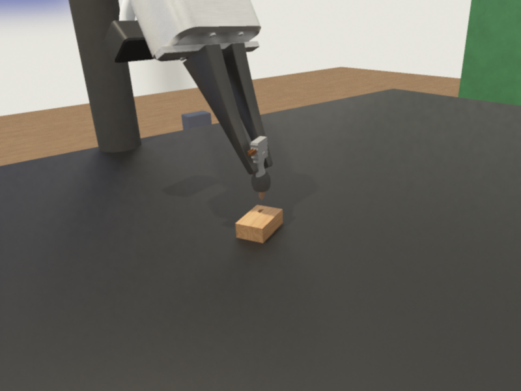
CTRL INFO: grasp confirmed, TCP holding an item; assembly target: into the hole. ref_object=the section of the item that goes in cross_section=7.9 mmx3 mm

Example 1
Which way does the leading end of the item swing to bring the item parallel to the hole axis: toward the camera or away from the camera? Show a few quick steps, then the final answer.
If it were straight, the item would be seen about 66° from end-on
It's seen about 63° from end-on
Its tail end leans 66 - 63 = 3° toward the camera, so its leading end points away from the camera
So: toward

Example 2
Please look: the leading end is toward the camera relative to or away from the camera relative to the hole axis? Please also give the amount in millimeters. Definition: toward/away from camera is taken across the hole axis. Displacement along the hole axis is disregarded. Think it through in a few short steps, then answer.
Leading end at (261, 198), hole at (260, 210)
Gap along the axis ≈ 11.2 mm
Pushed straight in, it lands at (262, 210)
Its miss has a component of 0.5 px away from the camera
Scale that way ≈ 0.47 px/mm
Offset = 0.5 / 0.47 = 1.1 mm
So: 1.1 mm away
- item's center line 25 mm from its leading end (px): (260, 173)
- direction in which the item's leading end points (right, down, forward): [0.04, 0.89, 0.45]
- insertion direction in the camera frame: [0.05, 0.92, 0.40]
